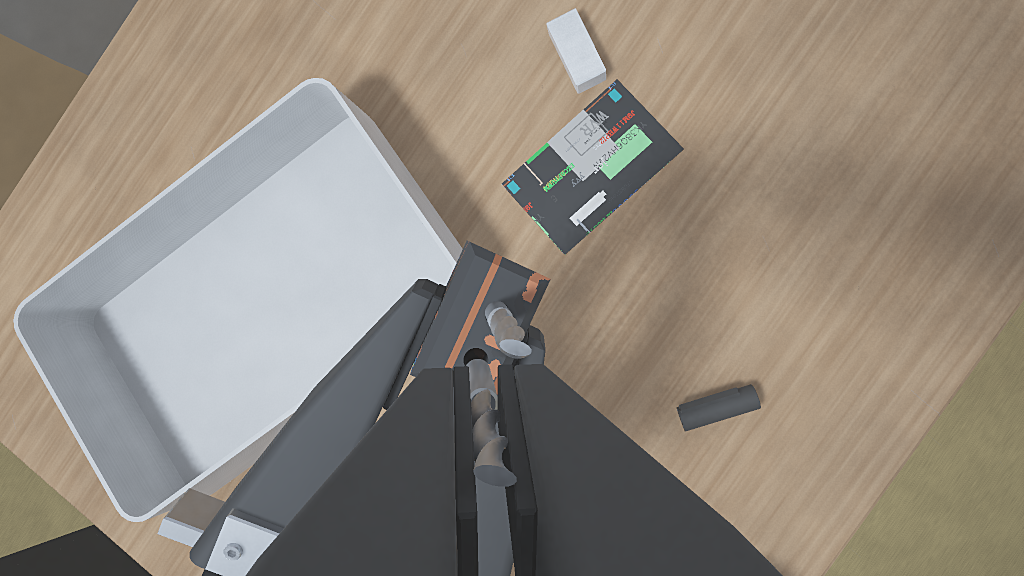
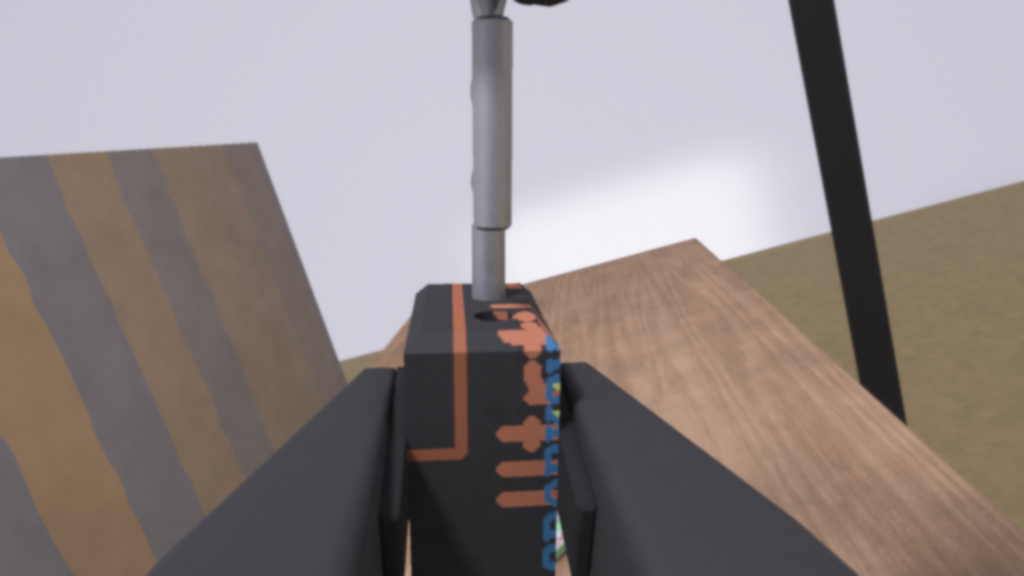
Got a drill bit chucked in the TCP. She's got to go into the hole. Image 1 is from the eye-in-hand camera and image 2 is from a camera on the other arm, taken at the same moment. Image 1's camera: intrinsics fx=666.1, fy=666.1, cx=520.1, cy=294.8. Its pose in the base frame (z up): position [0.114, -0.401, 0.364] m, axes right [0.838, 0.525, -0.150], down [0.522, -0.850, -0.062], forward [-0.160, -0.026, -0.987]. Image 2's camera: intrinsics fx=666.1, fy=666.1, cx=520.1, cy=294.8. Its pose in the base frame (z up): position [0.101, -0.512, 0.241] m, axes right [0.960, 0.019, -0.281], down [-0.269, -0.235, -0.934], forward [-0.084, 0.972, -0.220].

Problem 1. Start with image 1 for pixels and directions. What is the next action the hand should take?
It's lined up and straight, so slide it straight in.
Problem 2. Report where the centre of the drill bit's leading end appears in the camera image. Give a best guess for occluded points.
(477, 370)
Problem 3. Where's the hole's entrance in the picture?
(475, 360)
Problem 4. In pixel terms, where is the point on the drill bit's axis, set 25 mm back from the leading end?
(482, 401)
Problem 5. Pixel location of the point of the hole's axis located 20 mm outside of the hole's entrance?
(479, 379)
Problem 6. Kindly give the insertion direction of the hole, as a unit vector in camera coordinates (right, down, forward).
[-0.10, -0.09, 0.99]
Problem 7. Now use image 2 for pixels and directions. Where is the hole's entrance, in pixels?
(493, 315)
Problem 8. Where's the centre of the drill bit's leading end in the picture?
(492, 228)
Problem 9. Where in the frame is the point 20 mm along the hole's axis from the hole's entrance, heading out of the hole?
(493, 170)
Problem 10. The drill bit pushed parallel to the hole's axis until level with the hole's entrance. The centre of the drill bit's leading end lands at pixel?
(492, 315)
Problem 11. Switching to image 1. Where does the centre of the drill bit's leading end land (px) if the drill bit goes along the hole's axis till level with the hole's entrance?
(475, 359)
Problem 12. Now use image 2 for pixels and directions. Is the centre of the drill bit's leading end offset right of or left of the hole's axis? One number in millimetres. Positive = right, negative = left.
-0.1
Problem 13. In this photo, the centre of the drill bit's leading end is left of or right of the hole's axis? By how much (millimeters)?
0.1 mm left
